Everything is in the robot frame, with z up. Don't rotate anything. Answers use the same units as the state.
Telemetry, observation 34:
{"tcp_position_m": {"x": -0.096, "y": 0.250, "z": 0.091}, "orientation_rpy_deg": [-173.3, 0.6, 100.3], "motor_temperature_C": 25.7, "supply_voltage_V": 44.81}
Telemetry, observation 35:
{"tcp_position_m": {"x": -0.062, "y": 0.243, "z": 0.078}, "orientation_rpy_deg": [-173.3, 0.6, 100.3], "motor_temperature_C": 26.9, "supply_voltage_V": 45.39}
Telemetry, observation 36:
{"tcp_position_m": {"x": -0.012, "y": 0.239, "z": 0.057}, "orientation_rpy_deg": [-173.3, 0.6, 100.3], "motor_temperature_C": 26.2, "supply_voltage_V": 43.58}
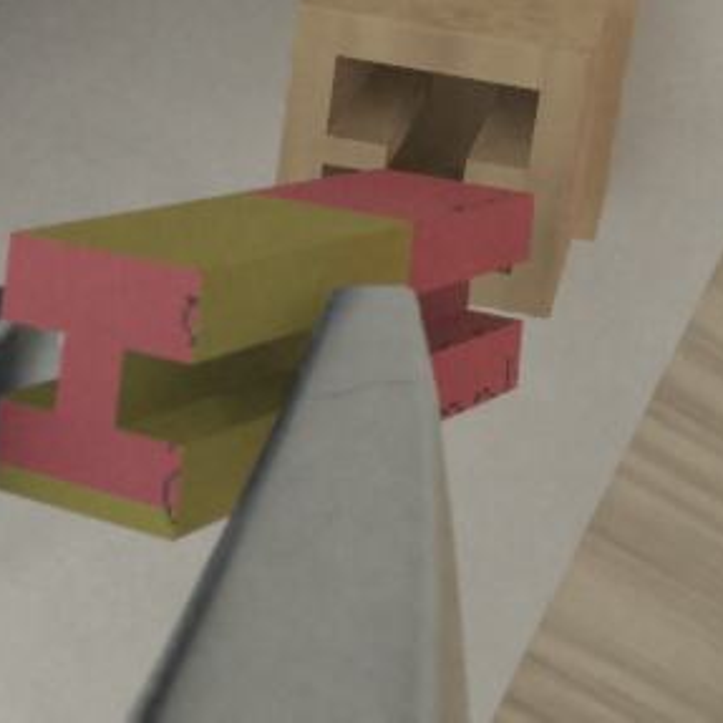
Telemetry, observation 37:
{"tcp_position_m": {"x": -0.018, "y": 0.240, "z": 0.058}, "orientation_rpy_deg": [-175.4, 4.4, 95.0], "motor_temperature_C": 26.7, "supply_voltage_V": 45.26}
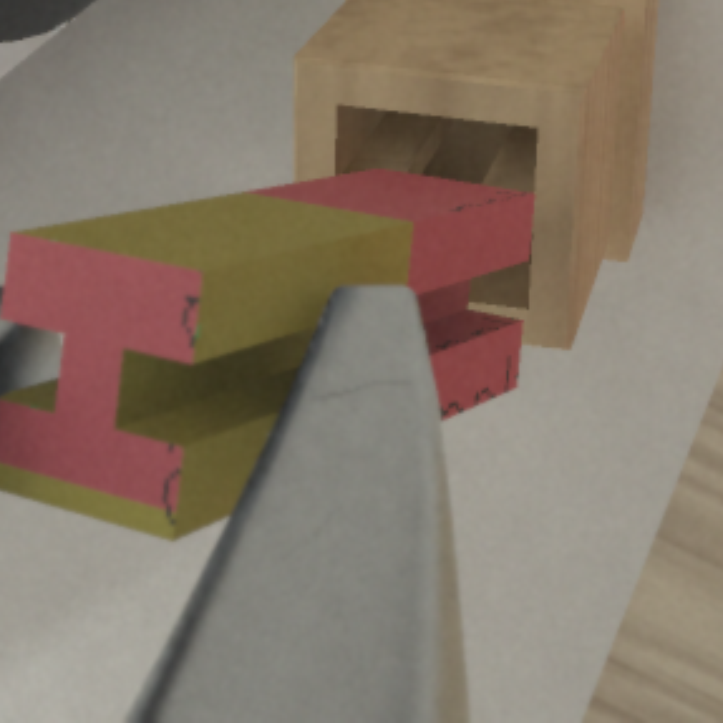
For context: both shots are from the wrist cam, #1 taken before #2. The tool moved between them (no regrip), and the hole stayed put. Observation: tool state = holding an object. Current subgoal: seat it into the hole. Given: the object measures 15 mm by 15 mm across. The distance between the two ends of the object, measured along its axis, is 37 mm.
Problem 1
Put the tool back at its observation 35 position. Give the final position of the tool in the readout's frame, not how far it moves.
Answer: {"x": -0.062, "y": 0.243, "z": 0.078}

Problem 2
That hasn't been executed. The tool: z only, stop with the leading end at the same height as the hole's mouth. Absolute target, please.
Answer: {"x": -0.018, "y": 0.240, "z": 0.051}
